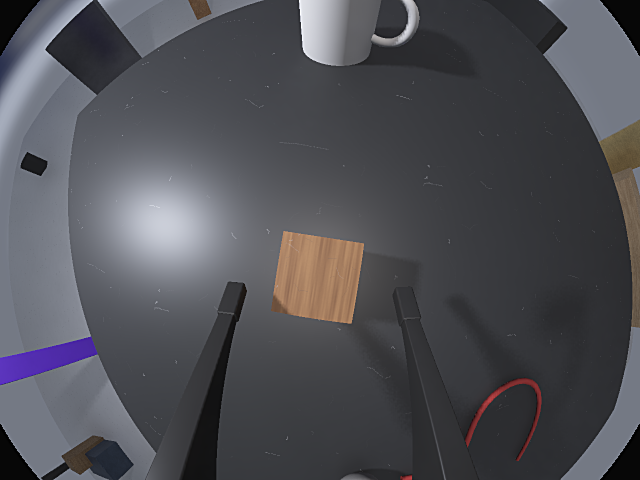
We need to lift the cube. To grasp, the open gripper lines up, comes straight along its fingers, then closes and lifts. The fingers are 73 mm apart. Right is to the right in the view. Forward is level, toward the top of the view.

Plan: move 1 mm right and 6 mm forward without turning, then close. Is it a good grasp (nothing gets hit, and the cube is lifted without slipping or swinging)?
No.
